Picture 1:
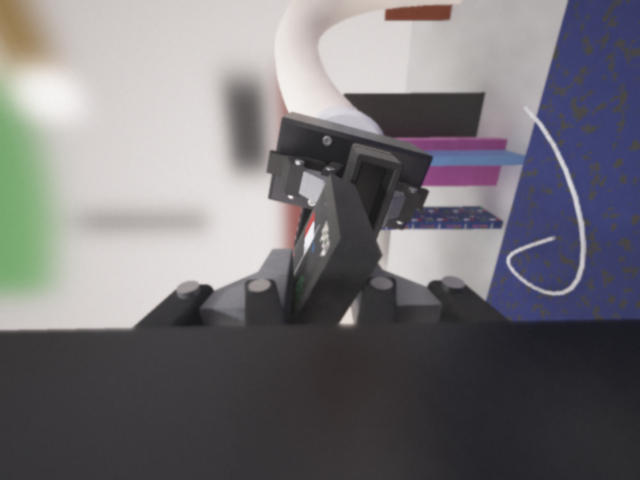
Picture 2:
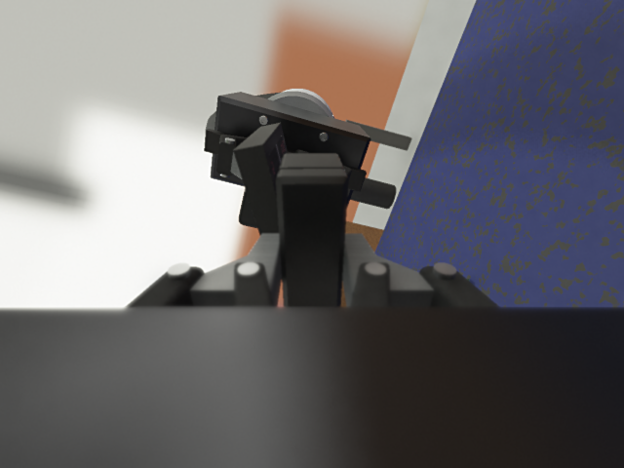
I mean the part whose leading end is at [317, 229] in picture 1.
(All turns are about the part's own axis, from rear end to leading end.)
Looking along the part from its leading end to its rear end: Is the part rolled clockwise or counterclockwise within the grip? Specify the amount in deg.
26° counterclockwise
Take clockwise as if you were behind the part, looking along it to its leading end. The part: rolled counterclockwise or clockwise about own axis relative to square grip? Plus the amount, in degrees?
26° clockwise
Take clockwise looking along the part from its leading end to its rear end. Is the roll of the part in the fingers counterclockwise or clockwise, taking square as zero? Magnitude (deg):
26° counterclockwise
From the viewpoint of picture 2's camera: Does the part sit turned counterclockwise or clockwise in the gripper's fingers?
Counterclockwise
